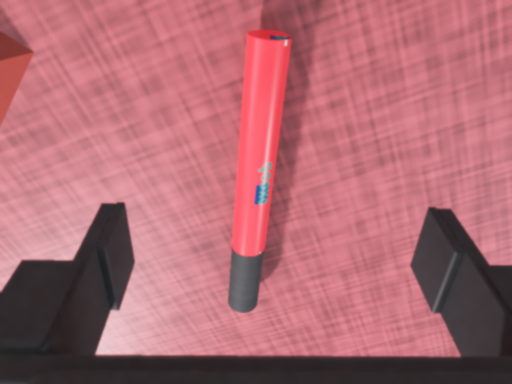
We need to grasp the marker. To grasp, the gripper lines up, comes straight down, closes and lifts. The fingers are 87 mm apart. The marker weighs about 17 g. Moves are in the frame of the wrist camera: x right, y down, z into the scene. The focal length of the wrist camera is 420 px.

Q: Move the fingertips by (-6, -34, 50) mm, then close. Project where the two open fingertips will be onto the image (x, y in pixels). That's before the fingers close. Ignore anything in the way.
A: (152, 140) and (358, 144)

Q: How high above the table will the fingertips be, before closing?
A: 8 mm

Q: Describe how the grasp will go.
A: It's held firmly, and lifts cleanly.

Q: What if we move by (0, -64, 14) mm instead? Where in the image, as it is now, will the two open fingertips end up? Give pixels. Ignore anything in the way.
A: (143, 36) and (402, 44)

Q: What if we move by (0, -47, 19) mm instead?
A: (147, 91) and (396, 97)

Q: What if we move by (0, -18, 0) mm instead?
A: (130, 174) and (417, 179)

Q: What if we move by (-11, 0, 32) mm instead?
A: (127, 224) and (357, 228)

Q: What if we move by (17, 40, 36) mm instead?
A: (202, 326) and (424, 328)

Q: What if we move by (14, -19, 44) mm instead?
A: (198, 175) and (411, 179)

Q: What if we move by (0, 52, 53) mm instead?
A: (168, 343) and (370, 344)
